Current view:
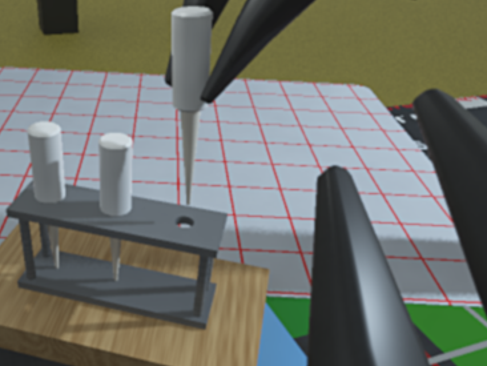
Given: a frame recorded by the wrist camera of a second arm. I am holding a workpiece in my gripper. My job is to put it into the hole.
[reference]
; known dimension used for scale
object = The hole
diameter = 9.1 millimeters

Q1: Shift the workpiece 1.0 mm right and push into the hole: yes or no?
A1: No. That move goes the wrong way. Swing the workpiece's top 4° right and 3° to the near side, pivoting on its lower end. Shift the workpiece 1.0 mm left. Then guide it straight in.
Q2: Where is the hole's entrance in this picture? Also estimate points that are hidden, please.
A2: (184, 221)
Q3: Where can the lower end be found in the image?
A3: (188, 204)
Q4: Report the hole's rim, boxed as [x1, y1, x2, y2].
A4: [174, 216, 194, 227]
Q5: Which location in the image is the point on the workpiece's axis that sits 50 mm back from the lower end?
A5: (190, 95)
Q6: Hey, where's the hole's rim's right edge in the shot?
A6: (194, 222)
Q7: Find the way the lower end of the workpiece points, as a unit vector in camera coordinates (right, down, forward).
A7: [0.02, 0.83, 0.56]
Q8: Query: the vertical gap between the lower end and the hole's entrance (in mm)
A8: 9.6 mm
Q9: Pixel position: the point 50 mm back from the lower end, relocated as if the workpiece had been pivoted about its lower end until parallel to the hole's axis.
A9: (199, 98)
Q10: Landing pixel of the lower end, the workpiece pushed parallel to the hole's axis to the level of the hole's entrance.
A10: (186, 221)
